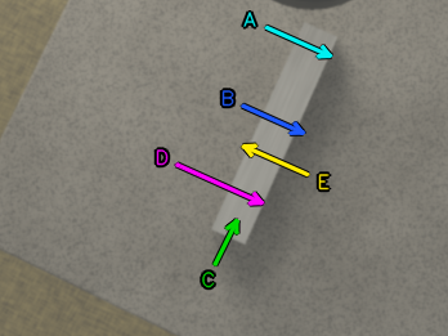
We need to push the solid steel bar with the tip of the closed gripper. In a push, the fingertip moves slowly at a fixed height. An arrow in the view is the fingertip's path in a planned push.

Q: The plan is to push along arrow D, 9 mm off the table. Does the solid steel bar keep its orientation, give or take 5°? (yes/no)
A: no
